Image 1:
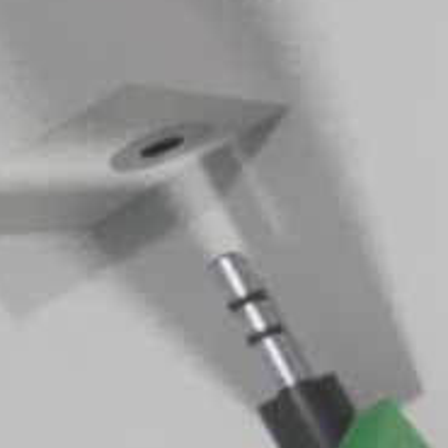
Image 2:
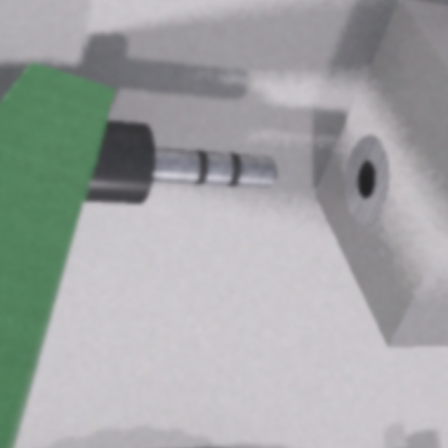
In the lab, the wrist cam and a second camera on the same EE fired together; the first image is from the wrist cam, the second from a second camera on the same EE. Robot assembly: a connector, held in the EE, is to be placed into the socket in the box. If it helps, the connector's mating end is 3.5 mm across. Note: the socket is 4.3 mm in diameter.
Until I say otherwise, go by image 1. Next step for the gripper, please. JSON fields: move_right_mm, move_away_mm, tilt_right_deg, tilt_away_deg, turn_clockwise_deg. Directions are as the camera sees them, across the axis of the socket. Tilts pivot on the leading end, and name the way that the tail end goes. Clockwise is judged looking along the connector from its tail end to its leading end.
{"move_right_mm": -0.1, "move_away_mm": -0.2, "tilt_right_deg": 0, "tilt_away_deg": 0, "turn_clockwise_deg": 0}
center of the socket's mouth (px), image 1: (161, 147)
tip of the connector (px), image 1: (223, 257)
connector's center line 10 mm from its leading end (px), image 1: (275, 353)
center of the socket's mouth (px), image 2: (367, 179)
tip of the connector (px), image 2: (272, 172)
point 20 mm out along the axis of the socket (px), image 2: (192, 168)
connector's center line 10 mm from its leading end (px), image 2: (180, 166)
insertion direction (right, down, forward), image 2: [0.84, 0.05, 0.54]
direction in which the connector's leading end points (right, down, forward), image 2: [0.84, 0.05, 0.54]
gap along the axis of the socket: 11 mm
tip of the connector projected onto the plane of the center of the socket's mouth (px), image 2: (366, 178)
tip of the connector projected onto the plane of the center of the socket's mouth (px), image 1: (163, 147)
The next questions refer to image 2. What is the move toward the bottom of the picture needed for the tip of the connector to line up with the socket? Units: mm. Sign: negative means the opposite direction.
0
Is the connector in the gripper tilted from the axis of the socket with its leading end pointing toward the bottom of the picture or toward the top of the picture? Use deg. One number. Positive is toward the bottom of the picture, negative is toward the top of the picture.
0
